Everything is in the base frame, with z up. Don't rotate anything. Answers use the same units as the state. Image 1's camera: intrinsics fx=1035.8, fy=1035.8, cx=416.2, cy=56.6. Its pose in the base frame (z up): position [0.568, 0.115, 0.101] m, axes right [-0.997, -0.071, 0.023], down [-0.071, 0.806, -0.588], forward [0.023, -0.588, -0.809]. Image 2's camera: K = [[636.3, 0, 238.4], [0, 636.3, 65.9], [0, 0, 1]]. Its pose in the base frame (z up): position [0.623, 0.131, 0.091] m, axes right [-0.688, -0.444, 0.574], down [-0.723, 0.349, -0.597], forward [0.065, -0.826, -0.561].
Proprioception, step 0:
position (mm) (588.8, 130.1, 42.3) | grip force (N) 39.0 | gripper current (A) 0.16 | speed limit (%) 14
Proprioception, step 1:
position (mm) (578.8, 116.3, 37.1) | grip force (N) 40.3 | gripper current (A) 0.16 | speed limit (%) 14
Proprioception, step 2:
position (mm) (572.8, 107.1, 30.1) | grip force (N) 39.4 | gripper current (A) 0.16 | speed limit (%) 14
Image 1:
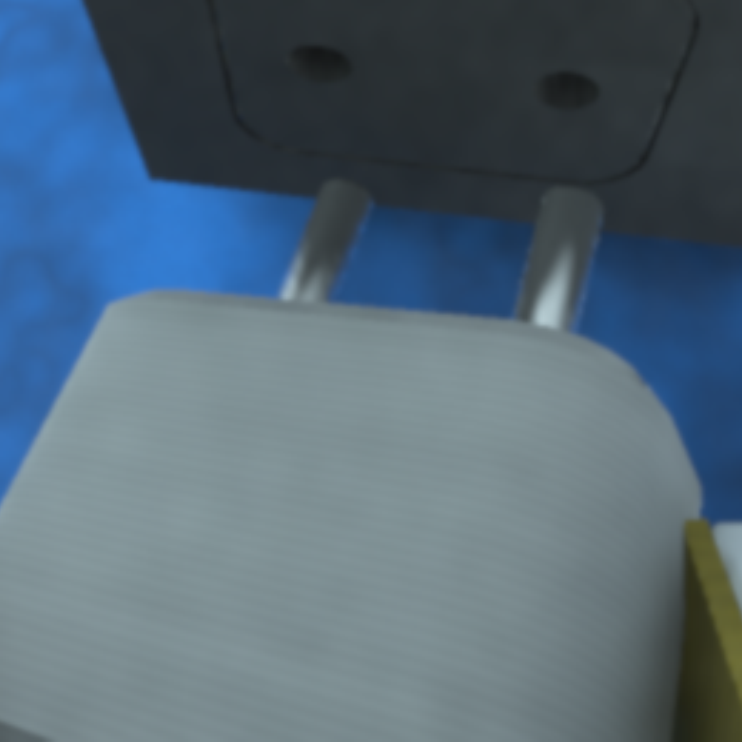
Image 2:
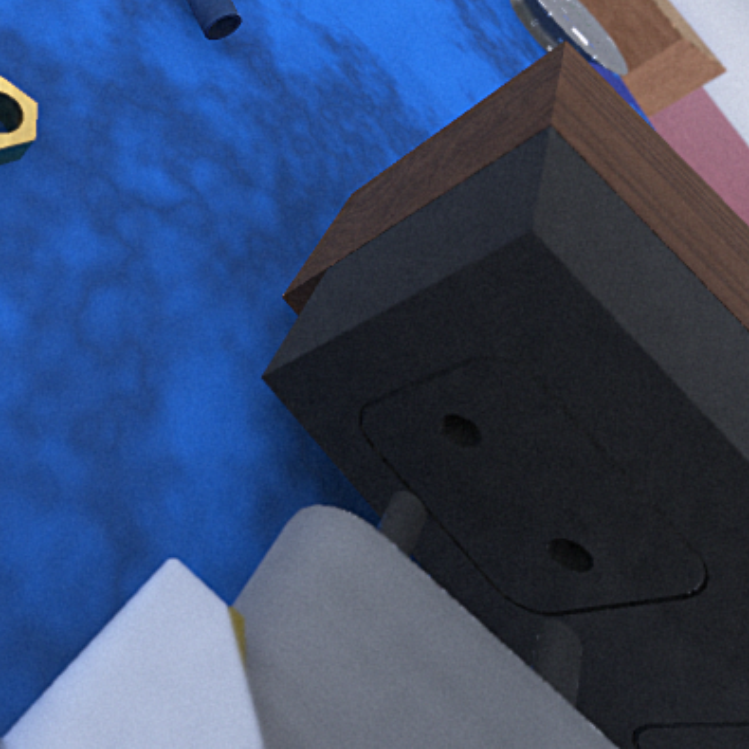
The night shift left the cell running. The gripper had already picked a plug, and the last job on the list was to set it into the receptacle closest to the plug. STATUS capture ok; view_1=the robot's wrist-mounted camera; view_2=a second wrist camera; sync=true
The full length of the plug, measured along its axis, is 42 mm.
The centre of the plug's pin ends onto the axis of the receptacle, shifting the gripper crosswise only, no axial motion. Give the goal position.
(574.8, 107.0, 35.6)
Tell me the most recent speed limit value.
14%
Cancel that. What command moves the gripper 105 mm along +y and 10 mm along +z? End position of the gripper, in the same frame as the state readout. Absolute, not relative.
(572.8, 212.1, 40.1)
